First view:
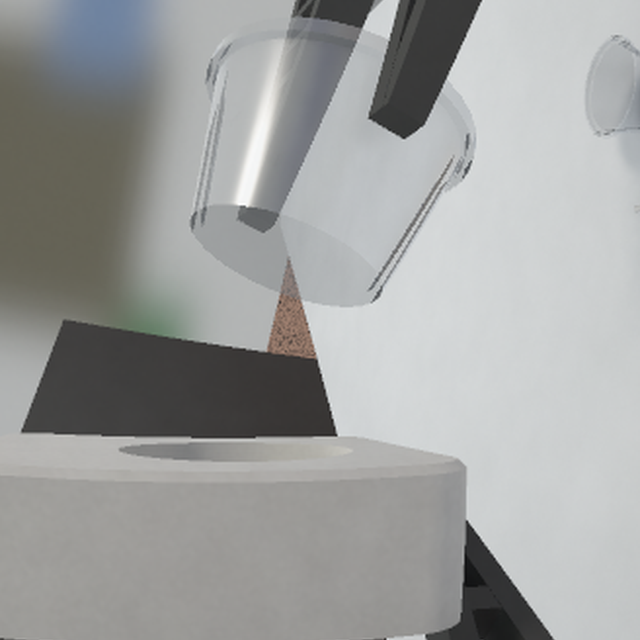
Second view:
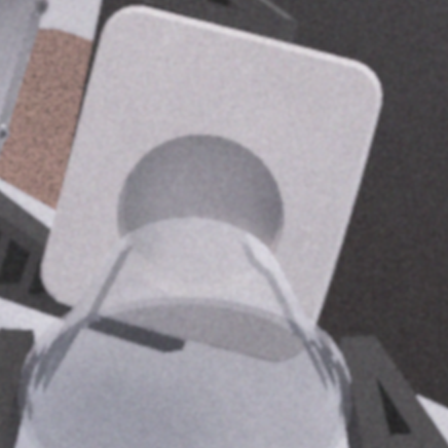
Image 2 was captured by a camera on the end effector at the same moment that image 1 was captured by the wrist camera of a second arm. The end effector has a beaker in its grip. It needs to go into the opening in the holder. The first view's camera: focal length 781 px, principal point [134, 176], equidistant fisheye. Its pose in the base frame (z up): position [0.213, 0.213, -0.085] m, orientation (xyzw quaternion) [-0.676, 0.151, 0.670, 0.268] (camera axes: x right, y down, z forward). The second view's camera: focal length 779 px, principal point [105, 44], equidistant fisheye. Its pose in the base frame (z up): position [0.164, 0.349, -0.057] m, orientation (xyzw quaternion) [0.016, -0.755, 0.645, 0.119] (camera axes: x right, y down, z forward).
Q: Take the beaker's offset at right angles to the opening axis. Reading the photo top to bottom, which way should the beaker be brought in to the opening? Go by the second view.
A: Toward the top
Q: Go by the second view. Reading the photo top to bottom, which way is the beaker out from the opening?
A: Toward the bottom
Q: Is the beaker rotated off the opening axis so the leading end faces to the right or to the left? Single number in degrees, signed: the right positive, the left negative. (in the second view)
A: -3
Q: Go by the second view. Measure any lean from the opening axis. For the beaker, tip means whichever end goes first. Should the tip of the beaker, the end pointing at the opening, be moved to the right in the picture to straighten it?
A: Yes
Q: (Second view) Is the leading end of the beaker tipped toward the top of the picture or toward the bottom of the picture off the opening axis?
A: Up
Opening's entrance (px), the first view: [235, 450]
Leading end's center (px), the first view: [284, 259]
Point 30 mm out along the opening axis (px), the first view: [236, 196]
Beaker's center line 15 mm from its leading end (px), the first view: [324, 157]
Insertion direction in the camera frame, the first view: [-0.02, 0.96, -0.26]
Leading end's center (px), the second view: [189, 293]
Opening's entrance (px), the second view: [199, 217]
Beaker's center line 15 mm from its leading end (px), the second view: [185, 375]
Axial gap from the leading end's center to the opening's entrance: 23 mm
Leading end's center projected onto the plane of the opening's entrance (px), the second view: [198, 254]
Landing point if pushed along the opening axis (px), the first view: [284, 449]
